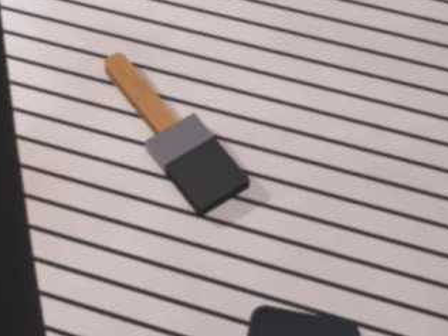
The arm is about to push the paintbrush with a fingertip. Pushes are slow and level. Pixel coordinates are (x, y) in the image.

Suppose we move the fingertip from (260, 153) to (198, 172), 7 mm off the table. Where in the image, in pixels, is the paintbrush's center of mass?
(175, 137)

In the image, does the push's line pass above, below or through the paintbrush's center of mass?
Below it

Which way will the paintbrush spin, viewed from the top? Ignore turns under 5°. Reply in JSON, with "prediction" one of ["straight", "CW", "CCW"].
{"prediction": "CW"}
